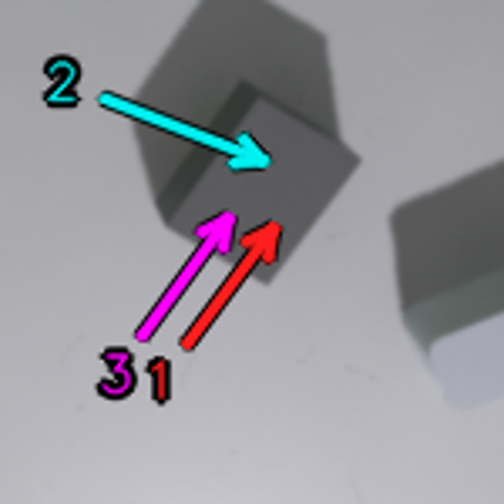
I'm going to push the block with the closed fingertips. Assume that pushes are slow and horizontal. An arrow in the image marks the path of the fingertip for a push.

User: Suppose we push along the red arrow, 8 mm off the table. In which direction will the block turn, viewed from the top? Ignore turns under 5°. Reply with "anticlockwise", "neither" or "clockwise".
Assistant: anticlockwise
